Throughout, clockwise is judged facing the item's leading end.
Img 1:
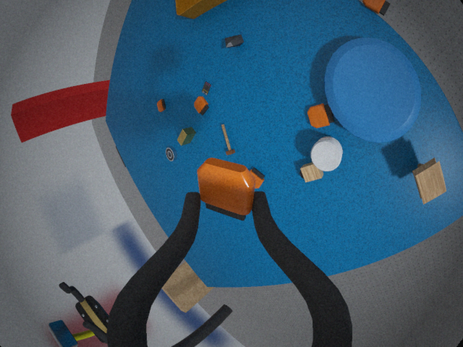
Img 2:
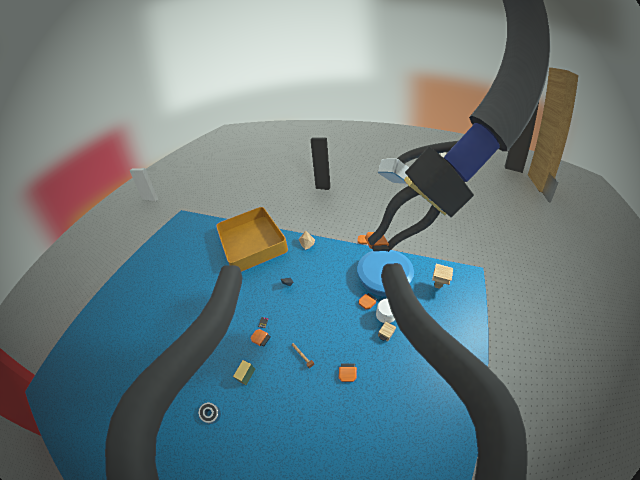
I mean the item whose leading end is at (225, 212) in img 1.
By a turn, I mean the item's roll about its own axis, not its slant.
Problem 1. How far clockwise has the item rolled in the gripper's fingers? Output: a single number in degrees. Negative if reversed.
-26
